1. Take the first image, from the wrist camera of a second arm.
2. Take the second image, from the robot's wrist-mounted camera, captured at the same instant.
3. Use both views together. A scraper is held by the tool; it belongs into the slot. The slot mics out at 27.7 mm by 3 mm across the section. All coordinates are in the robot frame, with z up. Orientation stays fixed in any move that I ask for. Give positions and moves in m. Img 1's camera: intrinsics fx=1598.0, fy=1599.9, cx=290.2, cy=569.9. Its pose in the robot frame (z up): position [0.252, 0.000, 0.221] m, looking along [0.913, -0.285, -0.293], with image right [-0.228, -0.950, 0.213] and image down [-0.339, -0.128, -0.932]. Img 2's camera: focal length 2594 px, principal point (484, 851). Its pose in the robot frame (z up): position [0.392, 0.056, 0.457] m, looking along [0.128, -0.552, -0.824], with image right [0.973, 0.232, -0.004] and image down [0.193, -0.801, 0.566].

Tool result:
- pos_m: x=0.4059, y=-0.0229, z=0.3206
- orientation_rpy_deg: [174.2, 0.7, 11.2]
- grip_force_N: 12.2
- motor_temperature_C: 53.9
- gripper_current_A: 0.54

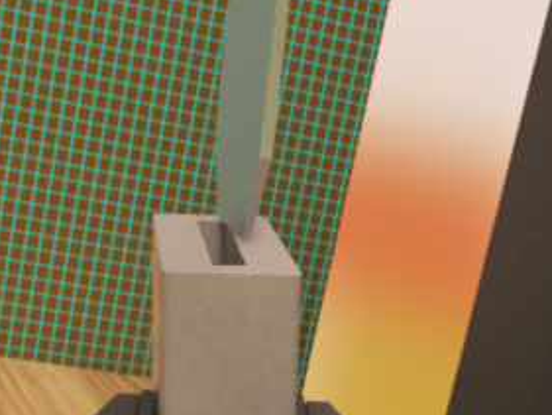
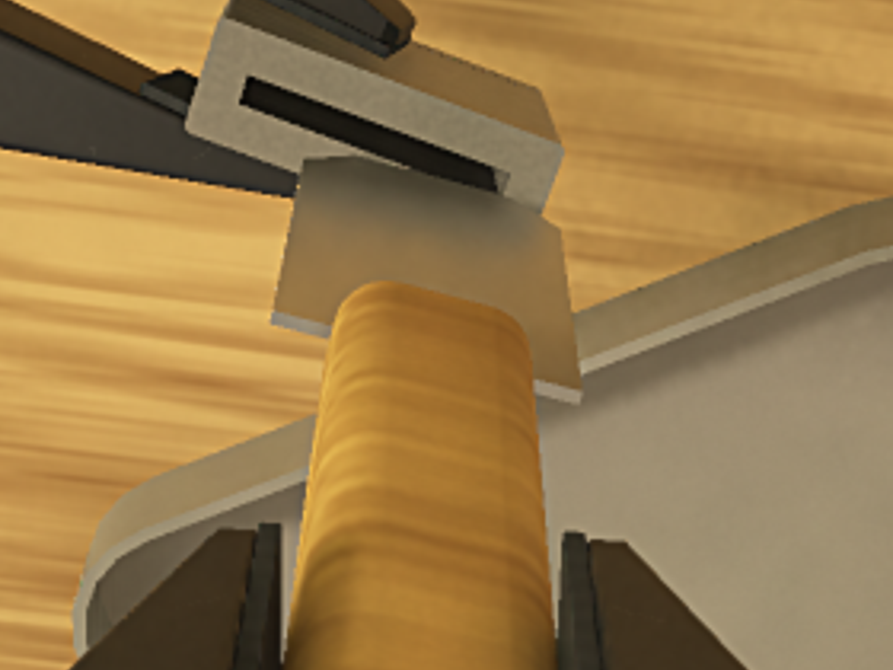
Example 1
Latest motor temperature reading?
53.9 C
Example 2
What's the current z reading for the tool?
0.3206 m
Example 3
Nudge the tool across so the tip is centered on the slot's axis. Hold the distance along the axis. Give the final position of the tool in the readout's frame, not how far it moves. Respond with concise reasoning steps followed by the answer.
Now at x=0.4059, y=-0.0229, z=0.3206
Move by x=-0.0063, y=0.0024, z=-0.0005
x: 0.4059 - 0.0063 = 0.3996
y: -0.0229 + 0.0024 = -0.0205
z: 0.3206 - 0.0005 = 0.3201
So: x=0.3996, y=-0.0205, z=0.3201
